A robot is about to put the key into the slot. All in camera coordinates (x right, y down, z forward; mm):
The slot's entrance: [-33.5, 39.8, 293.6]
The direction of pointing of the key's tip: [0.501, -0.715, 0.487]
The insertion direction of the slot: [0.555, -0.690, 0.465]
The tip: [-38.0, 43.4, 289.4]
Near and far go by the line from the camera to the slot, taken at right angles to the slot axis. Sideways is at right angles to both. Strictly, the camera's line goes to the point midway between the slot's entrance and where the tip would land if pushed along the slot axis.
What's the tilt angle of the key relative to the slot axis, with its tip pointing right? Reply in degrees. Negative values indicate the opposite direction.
-3
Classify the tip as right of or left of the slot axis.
Left
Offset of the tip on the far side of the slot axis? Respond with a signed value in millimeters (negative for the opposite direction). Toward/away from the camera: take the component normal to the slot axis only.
-1.1
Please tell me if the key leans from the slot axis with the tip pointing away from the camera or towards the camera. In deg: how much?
Away, 2°
